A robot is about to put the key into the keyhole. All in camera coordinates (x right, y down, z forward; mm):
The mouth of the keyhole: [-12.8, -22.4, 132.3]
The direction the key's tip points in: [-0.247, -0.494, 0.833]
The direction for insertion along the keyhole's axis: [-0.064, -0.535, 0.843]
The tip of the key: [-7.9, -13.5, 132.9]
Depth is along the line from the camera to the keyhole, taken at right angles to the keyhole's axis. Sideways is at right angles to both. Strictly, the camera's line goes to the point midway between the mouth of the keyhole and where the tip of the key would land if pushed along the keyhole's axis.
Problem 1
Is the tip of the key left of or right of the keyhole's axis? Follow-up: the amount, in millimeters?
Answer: right, 5 mm
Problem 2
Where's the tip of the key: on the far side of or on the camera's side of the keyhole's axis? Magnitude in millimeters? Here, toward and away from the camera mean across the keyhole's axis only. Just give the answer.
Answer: far side, 8 mm
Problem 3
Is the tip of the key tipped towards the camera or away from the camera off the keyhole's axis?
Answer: away
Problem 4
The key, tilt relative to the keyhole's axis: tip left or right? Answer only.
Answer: left
